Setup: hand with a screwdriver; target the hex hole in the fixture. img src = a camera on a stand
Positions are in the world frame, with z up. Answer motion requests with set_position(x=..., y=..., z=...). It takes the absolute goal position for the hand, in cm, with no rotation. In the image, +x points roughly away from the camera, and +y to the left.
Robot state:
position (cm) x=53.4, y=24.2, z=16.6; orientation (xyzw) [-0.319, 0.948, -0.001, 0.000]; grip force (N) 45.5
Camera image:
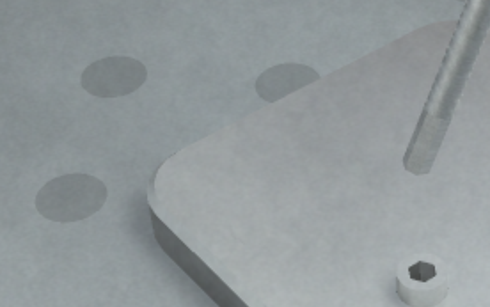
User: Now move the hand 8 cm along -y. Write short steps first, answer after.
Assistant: Now at x=53.4, y=24.2, z=16.6
Move by x=0.0, y=-8.0, z=0.0
x: 53.4 + 0.0 = 53.4
y: 24.2 - 8.0 = 16.2
z: 16.6 + 0.0 = 16.6
So: set_position(x=53.4, y=16.2, z=16.6)

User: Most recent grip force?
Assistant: 45.5 N
